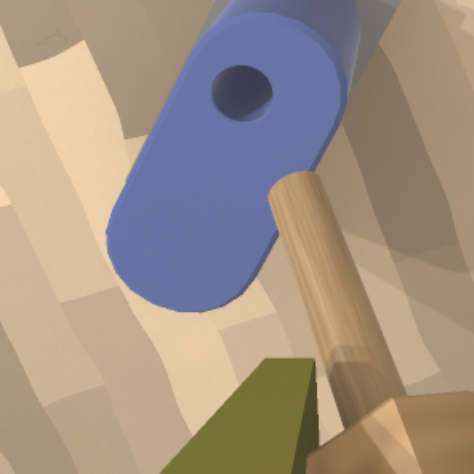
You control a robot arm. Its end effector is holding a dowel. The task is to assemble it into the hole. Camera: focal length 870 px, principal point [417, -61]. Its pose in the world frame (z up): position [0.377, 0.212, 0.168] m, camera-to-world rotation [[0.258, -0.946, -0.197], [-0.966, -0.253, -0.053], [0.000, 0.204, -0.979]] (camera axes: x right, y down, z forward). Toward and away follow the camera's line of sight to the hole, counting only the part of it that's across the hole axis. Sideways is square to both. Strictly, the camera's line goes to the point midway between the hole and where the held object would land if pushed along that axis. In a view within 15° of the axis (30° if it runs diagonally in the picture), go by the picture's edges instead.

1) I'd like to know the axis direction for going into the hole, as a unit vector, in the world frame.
[0.00, 0.00, -1.00]
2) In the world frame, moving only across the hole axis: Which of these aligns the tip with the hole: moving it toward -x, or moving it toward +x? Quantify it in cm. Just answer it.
-x, 0.03 cm
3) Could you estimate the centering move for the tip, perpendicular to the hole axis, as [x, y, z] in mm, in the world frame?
[-0.3, 11.7, 0.0]
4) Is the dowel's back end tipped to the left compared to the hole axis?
No
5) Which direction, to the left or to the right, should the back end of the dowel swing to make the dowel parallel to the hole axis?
Left
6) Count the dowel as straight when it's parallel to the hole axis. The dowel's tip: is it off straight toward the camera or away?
Toward, by 15°.
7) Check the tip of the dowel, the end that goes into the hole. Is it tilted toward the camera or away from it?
Toward the camera
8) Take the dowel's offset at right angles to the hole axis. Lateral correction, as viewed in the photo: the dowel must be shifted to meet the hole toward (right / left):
Left
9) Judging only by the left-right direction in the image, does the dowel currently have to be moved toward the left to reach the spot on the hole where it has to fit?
Yes
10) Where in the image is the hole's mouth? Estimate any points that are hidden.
[242, 94]
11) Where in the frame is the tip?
[295, 190]
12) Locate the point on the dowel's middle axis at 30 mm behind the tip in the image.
[380, 423]
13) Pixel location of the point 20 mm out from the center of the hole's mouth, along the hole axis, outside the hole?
[212, 153]
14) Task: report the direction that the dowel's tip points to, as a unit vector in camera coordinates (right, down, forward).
[-0.38, -0.56, 0.74]
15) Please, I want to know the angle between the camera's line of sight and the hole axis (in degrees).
24 degrees
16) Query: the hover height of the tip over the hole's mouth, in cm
2.49 cm
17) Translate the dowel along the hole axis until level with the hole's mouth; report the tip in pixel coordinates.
[317, 111]
